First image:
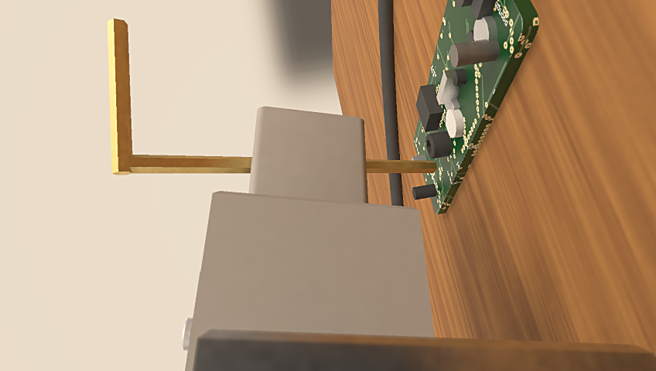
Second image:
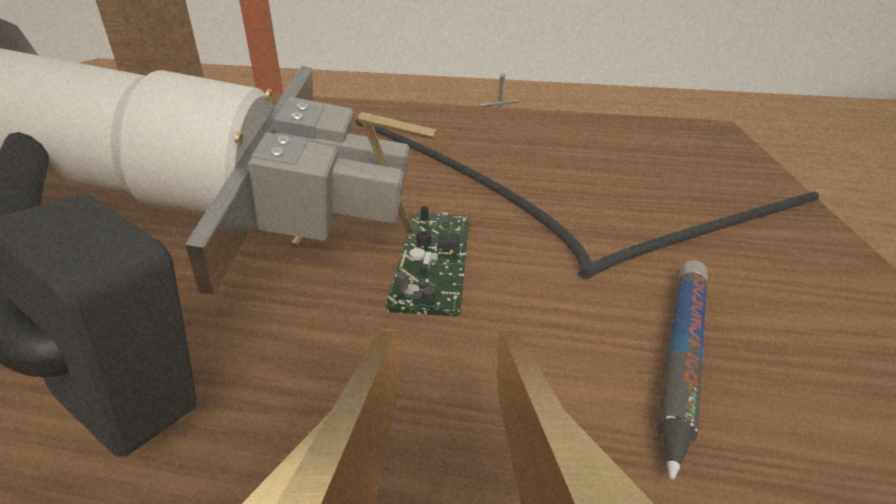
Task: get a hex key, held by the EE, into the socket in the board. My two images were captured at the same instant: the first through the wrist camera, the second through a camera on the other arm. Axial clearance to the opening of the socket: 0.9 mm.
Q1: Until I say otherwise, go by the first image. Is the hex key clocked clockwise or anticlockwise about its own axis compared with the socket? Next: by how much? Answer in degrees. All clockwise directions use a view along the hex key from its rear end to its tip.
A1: Hard to tell from this view: somewhere between 44° clockwise and 7° clockwise. I'd look again from closer, or from another side.
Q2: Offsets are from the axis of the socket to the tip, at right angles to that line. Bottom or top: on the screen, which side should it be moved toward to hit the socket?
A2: top
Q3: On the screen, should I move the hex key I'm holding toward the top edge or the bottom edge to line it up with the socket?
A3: top
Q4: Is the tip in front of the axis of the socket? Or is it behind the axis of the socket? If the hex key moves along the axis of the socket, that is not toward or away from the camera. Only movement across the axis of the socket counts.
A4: In front
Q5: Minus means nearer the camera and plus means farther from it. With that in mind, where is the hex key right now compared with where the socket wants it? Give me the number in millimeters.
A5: -3.6 mm
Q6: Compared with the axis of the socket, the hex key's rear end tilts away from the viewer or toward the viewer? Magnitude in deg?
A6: 30° toward
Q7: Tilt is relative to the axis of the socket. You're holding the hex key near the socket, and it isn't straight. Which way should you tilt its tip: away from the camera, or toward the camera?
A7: toward
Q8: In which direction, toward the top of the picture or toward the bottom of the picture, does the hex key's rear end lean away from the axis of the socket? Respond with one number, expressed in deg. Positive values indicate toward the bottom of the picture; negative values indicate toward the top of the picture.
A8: -8
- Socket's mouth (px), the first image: x=429, y=146
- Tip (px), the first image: x=433, y=166
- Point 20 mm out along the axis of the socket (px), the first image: x=362, y=157
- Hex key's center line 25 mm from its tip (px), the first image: x=362, y=166
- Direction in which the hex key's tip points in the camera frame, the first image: [0.85, -0.01, 0.53]
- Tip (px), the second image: x=409, y=231
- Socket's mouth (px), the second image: x=423, y=233
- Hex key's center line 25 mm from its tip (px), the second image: x=399, y=204
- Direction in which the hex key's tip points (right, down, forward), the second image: [0.13, 0.48, 0.87]
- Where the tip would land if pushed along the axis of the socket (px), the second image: x=409, y=233
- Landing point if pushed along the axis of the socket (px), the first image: x=436, y=166
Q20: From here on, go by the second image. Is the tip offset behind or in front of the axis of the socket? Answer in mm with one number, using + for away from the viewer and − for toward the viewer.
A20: 0.7
